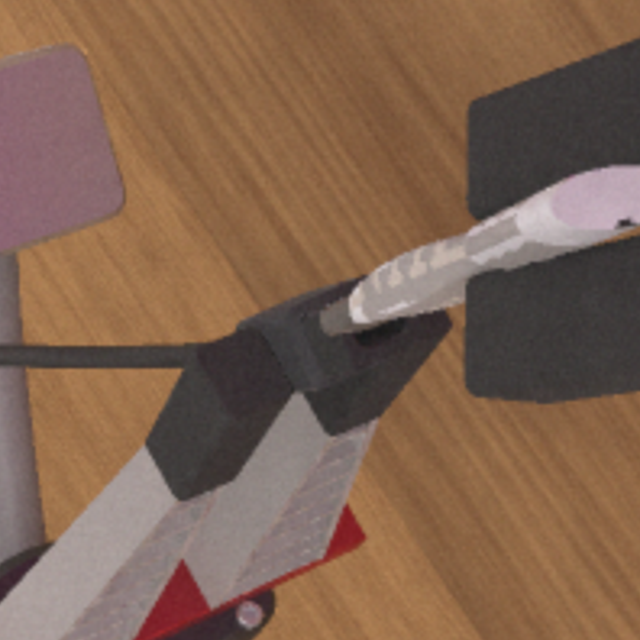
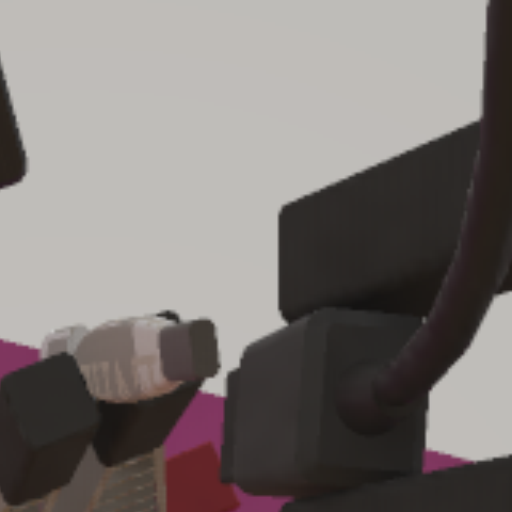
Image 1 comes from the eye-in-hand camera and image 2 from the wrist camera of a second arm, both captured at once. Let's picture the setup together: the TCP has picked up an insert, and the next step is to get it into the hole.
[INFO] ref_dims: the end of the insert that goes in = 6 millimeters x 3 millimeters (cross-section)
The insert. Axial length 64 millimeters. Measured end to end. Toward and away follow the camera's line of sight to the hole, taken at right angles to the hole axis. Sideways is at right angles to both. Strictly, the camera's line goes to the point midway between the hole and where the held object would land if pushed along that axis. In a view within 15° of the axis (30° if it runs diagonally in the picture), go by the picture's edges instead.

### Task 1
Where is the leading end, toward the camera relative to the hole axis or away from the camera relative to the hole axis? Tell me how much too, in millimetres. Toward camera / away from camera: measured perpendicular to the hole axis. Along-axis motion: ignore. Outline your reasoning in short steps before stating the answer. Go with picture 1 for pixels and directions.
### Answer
Picture 1: leading end at [346, 319], hole at [380, 323]
Picture 2: leading end at [204, 348], hole at [260, 430]
Let g be the gap along the axis, d the offset away from picture 1's camera, and s the offset downward in picture 1
s ≈ -1.3 mm
In picture 1 it looks -3.5 mm out along the axis: 0.42 g + 0.91 d + 0.01 s = -3.5
In picture 2 it looks -9.5 mm across the axis (down is positive): 0.98 d + 0.17 s = -9.5
Solving: g = 12.2 mm, d = -9.5 mm
Final answer: toward, 9.5 mm

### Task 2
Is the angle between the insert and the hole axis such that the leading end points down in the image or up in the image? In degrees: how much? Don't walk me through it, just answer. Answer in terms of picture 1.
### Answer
down, 4°

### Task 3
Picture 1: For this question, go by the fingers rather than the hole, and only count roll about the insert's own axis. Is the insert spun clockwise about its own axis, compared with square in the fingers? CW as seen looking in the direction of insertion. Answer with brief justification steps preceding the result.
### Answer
Across its leading end, its midline runs from [343, 305] to [348, 333]
Square in the fingers, that would run from [346, 305] to [345, 333]
So it's rolled about 12° counterclockwise
Final answer: no

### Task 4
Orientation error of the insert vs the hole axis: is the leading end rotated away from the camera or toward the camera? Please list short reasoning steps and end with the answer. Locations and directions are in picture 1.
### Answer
Leading end at [346, 319]
50 mm back along its center line: [534, 233]
If it were straight, that would be at [591, 261]
The difference has a component of 48.6 px toward the camera
At about 10.98 px/mm, that's 48.6 / 10.98 = 4.4 mm
Its back end leans asin(4.4 / 50) = 5° that way, so its leading end points away from the camera
Final answer: away

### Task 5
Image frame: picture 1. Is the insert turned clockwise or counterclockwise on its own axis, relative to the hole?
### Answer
clockwise

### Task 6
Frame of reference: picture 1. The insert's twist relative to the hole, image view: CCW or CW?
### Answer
CW
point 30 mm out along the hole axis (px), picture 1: [504, 296]
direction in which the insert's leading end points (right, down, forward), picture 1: [-0.25, -0.02, 0.97]
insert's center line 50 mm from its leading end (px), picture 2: [80, 367]
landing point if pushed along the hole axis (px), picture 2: [237, 331]
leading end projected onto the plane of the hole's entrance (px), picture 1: [304, 329]

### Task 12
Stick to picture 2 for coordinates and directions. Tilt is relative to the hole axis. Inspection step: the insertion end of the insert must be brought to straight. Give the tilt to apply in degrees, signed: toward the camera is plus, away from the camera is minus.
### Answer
2°

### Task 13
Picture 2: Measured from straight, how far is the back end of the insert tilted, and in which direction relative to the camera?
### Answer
2°, toward the camera
